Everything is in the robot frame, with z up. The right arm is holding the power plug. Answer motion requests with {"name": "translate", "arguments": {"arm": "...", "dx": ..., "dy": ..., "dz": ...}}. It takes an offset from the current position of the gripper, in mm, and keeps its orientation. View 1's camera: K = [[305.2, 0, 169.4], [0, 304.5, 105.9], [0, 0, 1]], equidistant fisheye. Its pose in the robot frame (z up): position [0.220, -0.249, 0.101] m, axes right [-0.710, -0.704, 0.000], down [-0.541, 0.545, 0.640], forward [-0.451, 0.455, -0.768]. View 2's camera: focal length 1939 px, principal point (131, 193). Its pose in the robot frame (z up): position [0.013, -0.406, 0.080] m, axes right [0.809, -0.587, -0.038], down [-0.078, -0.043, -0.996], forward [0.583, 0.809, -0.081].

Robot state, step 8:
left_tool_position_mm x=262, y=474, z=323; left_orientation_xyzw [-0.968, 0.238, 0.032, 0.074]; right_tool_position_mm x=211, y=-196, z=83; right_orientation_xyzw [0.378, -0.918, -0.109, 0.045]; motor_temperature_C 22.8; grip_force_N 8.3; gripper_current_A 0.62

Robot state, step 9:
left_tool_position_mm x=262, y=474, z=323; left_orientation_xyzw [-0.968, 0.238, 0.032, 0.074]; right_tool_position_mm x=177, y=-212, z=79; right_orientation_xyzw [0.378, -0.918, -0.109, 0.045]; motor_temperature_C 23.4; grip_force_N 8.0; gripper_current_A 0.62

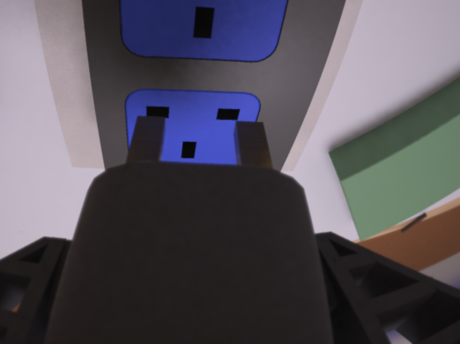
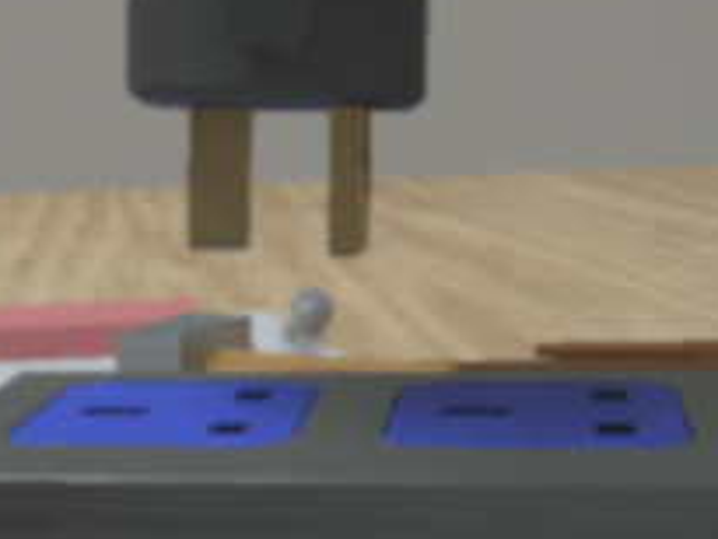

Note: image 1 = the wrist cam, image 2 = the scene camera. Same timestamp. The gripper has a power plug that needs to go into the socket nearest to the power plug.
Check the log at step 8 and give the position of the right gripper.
x=211, y=-196, z=83

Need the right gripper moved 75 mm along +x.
{"name": "translate", "arguments": {"arm": "right", "dx": 75, "dy": 0, "dz": 0}}
